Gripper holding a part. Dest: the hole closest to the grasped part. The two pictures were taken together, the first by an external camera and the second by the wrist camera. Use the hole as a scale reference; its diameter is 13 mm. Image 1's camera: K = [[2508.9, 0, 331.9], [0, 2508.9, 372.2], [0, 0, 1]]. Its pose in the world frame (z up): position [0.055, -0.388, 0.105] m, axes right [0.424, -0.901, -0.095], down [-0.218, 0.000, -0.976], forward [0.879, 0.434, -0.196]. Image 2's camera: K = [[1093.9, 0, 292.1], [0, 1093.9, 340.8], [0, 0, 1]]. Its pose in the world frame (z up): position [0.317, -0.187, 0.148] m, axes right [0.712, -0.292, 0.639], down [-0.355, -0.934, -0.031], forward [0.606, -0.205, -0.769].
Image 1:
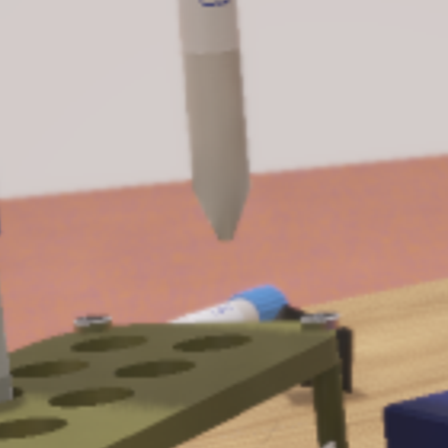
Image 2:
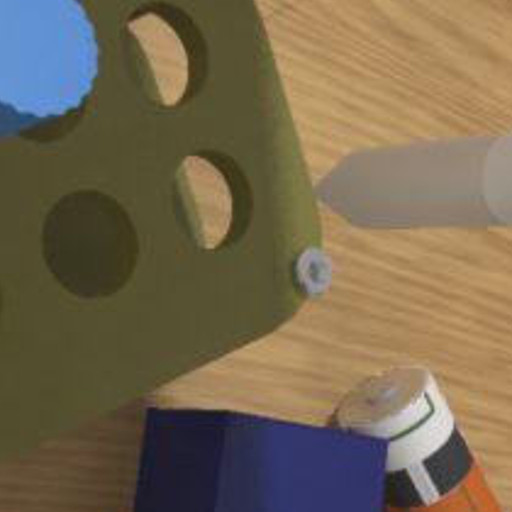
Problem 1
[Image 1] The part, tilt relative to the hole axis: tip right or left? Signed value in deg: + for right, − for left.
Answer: -1
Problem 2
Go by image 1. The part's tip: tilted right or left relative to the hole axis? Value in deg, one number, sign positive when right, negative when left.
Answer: -1
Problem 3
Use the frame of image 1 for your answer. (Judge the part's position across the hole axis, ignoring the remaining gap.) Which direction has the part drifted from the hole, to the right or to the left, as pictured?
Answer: It has drifted to the right.
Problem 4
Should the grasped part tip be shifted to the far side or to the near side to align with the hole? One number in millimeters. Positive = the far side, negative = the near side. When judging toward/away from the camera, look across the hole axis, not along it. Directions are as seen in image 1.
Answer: -2
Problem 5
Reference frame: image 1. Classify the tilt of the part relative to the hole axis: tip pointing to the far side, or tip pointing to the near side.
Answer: far side
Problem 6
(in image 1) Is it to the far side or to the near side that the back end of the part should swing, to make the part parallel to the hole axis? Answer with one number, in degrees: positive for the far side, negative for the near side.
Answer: +6
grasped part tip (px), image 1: [225, 239]
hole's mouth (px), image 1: [212, 343]
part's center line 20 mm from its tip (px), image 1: [216, 117]
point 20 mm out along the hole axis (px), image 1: [199, 220]
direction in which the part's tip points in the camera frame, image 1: [0.06, 0.95, 0.31]
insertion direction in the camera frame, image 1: [0.10, 0.98, 0.20]
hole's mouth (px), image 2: [213, 199]
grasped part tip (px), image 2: [321, 191]
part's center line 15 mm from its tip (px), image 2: [405, 186]
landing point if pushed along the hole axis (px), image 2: [240, 208]
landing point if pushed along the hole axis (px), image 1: [236, 338]
